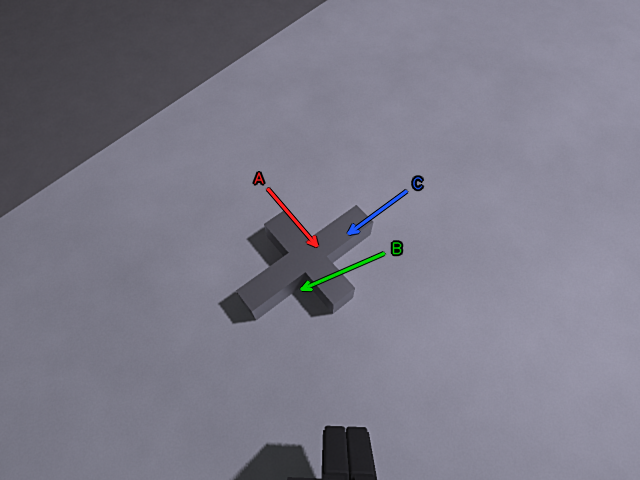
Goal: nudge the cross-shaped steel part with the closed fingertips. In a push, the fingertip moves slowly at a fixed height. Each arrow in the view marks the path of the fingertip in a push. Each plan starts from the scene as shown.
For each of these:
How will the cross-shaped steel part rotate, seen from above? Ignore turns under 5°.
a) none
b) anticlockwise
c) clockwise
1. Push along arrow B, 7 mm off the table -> c
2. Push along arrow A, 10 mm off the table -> c
